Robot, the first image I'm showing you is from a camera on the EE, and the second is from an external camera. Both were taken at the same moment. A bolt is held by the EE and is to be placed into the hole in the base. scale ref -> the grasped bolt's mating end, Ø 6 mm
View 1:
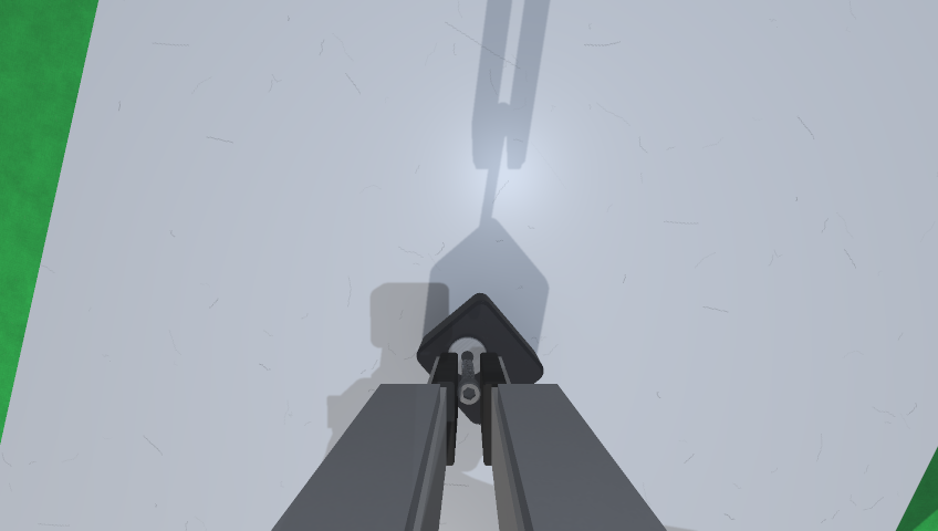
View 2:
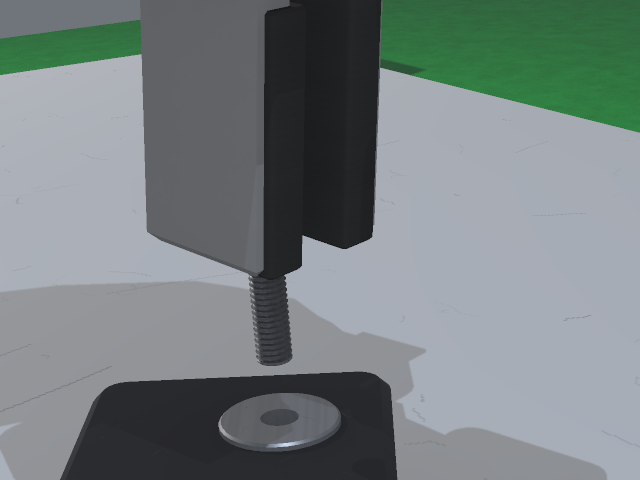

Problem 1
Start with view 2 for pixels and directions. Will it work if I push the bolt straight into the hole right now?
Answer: Yes. It's lined up and straight, so guide it straight in.
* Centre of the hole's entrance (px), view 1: (467, 356)
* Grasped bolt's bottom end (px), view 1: (467, 364)
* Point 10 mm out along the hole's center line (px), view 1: (467, 364)
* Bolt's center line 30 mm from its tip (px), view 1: (469, 393)
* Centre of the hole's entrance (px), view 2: (279, 417)
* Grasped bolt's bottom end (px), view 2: (274, 359)
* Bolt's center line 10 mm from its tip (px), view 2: (269, 301)
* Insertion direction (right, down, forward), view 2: [0.06, 0.95, 0.31]
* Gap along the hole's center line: 0.0102 m
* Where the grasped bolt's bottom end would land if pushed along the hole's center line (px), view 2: (278, 417)
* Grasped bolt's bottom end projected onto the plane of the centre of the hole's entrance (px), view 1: (467, 357)
